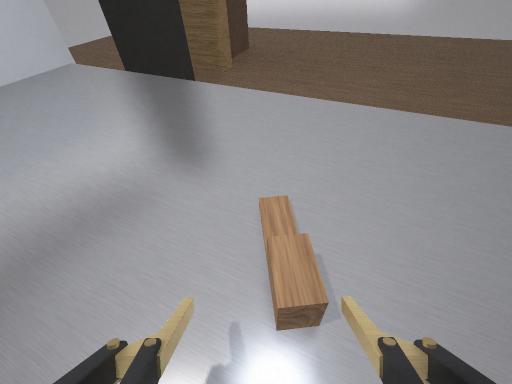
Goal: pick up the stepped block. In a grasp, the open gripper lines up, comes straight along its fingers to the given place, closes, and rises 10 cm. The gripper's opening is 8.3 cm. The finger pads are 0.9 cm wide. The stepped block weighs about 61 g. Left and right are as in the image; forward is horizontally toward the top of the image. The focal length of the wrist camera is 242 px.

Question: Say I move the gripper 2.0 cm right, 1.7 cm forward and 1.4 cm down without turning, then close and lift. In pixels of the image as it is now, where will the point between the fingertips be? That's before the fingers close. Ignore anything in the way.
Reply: [296, 286]

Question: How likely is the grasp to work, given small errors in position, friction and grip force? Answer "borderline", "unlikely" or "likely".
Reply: likely
